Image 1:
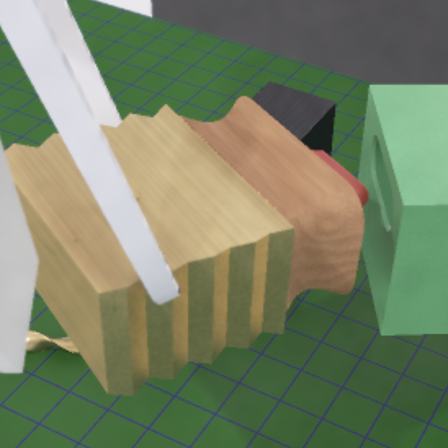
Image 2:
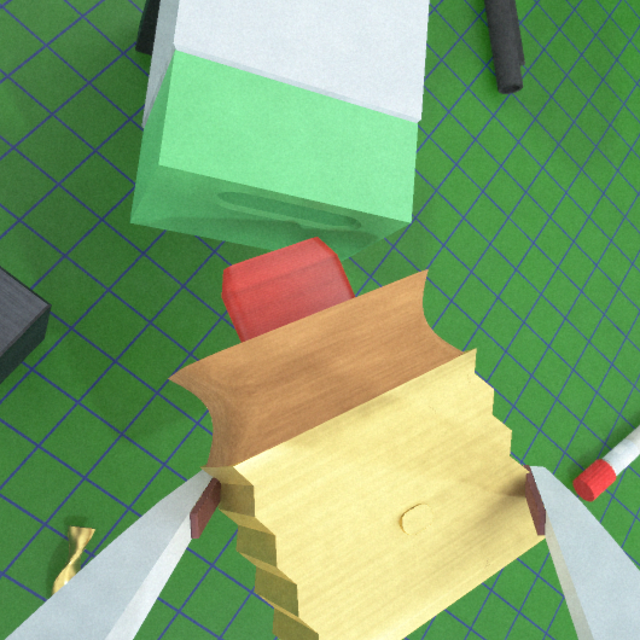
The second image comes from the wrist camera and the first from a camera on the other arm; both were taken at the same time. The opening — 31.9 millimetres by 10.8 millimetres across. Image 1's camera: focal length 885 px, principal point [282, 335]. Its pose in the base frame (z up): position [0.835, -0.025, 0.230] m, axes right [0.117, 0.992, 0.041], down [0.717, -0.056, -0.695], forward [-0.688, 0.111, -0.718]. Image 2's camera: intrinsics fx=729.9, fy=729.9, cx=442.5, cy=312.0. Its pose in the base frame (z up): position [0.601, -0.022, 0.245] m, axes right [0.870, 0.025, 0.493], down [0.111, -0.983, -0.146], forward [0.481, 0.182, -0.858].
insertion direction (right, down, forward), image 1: [1.00, -0.03, 0.09]
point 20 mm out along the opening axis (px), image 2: [280, 299]
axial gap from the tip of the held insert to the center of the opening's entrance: 10 mm

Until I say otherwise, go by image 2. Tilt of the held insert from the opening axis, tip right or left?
left

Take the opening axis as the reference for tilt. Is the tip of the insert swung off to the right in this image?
No.
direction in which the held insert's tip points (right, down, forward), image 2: [-0.39, -0.92, -0.02]

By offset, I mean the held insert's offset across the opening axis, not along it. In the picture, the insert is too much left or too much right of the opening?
Too much left

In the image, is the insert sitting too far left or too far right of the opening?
Left
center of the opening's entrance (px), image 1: [381, 181]
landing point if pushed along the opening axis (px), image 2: [276, 210]
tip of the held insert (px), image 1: [342, 176]
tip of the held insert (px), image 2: [272, 253]

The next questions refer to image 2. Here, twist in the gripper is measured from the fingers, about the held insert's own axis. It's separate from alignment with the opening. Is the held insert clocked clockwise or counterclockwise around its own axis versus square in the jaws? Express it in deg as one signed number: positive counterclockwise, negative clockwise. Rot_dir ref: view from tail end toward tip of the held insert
-29
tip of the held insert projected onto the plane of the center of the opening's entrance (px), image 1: [379, 176]

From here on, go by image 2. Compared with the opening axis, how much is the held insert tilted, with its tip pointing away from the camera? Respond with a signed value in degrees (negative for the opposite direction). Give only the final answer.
-6

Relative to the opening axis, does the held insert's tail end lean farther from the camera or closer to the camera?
farther
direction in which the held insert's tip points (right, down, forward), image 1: [0.83, -0.35, 0.44]
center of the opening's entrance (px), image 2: [289, 213]
